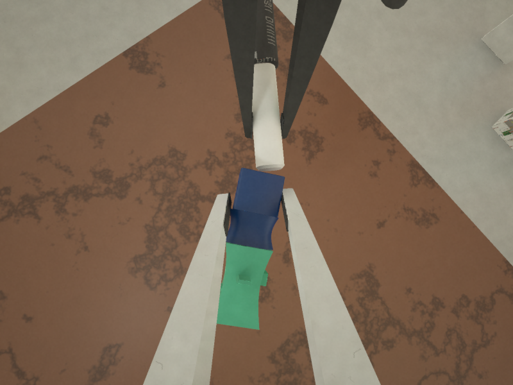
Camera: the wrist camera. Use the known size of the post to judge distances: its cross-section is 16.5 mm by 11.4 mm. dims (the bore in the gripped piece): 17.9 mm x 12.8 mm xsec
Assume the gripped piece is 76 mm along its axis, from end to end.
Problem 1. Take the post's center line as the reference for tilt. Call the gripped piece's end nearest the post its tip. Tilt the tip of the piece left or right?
Left
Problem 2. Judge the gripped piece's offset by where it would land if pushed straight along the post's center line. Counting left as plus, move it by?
-5.5 mm
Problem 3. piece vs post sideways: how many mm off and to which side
5.5 mm, left
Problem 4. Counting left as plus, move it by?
-5.5 mm
